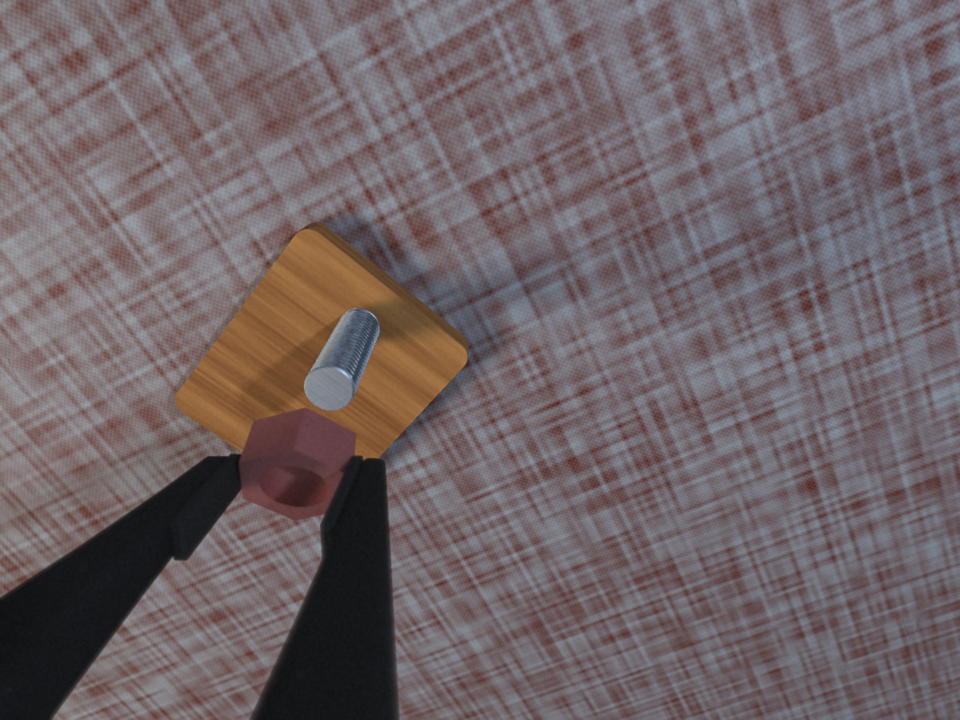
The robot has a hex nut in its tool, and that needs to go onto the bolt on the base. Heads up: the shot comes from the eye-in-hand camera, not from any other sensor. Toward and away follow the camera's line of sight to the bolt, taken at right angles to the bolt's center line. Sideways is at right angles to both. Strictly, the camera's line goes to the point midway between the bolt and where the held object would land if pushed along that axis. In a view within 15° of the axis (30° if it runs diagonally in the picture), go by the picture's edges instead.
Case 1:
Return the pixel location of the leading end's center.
(305, 444)

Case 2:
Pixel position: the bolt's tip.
(328, 389)

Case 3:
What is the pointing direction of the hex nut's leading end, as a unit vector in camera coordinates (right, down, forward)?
[0.00, -0.68, 0.74]

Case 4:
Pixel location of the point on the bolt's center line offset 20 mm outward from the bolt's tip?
(306, 433)

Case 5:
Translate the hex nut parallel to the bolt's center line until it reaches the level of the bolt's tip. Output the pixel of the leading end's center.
(331, 391)

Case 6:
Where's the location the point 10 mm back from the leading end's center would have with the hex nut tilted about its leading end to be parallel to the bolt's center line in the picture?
(291, 473)

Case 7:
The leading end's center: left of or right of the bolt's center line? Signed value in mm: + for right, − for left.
0.8

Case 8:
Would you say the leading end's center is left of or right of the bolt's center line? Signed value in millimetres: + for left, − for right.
-0.8

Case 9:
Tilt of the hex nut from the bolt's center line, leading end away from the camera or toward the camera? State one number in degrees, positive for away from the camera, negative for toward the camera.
-17.1

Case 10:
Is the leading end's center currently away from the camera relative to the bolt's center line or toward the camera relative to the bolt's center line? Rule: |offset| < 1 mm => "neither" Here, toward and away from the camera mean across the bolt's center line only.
neither

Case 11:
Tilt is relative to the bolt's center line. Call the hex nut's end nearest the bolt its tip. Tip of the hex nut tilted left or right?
Left
